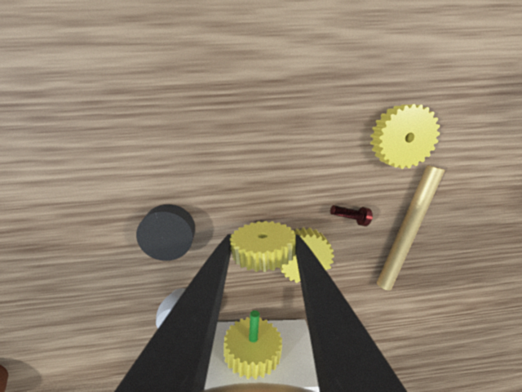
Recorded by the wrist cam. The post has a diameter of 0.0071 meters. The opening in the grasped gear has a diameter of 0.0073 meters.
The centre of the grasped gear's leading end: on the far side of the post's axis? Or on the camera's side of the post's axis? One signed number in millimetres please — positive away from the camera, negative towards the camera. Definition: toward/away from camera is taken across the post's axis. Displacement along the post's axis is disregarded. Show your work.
Leading end at (263, 252), post at (254, 313)
Gap along the axis ≈ 47.8 mm
Pushed straight on, it lands at (259, 307)
Its miss has a component of 6.4 px away from the camera
Scale that way ≈ 0.96 px/mm
Offset = 6.4 / 0.96 = 6.7 mm
Answer: 6.7
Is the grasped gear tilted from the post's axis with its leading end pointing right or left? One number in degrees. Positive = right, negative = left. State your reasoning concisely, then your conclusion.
Leading end at (263, 252)
10 mm back along its center line: (262, 239)
If it were straight, that would be at (264, 239)
The difference has a component of 1.7 px left
At about 1.44 px/mm, that's 1.7 / 1.44 = 1.2 mm
Its back end leans asin(1.2 / 10) = 7° that way, so its leading end points right
Answer: 7
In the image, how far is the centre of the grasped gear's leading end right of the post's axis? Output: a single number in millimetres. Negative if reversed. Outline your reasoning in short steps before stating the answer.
Leading end at (263, 252), post at (254, 313)
Gap along the axis ≈ 47.8 mm
Pushed straight on, it lands at (259, 307)
Its miss has a component of 4.6 px right
Scale that way ≈ 1.33 px/mm
Offset = 4.6 / 1.33 = 3.5 mm
Answer: 3.5
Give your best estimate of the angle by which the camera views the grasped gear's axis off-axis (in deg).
57
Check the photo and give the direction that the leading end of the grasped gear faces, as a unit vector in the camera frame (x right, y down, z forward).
[0.06, 0.93, 0.36]
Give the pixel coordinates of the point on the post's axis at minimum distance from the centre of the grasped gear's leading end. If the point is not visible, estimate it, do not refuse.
(258, 256)
